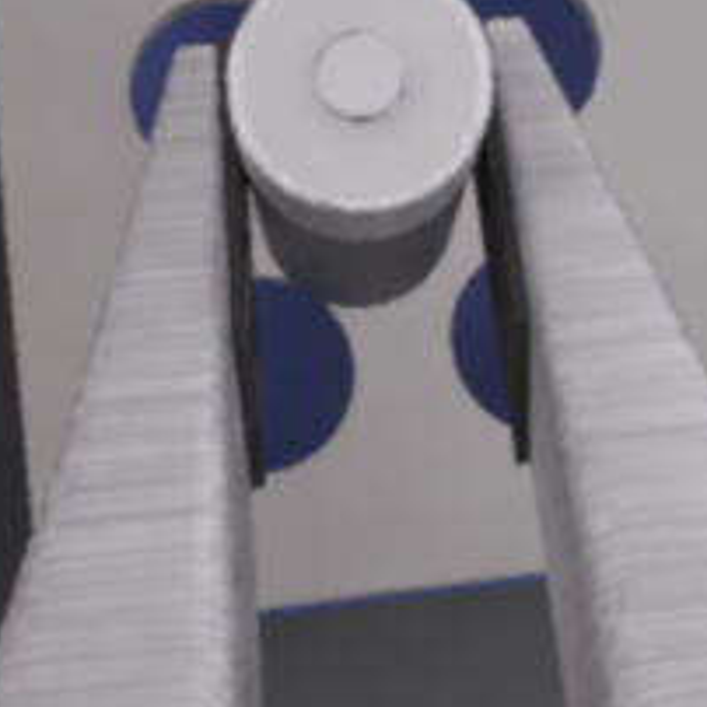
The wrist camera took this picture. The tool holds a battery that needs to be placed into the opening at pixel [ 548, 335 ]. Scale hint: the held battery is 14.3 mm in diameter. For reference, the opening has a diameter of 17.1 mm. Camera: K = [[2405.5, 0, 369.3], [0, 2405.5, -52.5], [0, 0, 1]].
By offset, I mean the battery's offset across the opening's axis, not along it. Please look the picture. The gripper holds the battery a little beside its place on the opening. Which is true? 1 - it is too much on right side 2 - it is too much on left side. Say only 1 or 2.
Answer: 2

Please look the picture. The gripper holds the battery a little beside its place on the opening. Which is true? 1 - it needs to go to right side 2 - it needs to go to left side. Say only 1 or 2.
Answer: 1

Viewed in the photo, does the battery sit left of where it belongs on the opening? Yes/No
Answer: Yes

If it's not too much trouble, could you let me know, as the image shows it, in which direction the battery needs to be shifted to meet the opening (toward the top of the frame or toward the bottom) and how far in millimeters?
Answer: Toward the bottom of the frame, 6.0 mm

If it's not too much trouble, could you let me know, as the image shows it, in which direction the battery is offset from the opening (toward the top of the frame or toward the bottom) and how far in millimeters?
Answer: Toward the top of the frame, 6.0 mm
